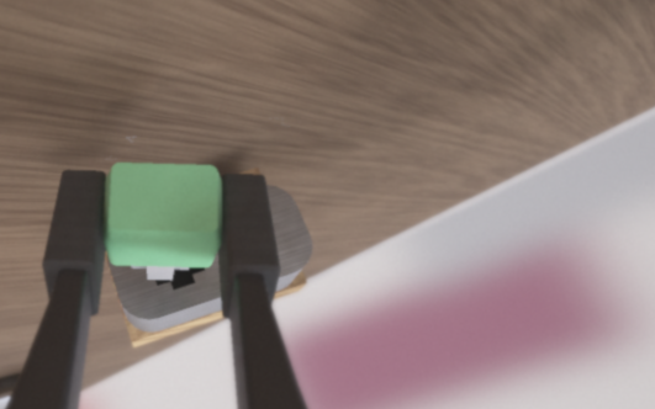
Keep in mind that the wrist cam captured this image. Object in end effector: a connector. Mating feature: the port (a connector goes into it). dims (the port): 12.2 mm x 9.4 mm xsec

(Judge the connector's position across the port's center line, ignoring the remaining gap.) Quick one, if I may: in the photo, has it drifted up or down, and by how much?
Down, 4 mm
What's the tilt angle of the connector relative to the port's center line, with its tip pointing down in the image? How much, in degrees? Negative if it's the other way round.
-3
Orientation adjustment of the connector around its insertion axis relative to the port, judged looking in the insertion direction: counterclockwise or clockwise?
counterclockwise
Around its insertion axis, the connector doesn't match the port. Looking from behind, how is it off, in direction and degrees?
Clockwise by 20°
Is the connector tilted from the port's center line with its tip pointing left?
Yes
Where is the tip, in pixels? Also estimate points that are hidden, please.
[160, 253]
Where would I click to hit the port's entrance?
[176, 264]
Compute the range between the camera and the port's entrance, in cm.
14.3 cm
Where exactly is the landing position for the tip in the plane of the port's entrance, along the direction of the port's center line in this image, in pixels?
[161, 278]
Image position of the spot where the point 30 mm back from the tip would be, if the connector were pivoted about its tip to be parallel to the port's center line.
[158, 199]
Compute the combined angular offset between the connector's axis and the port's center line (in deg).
3°
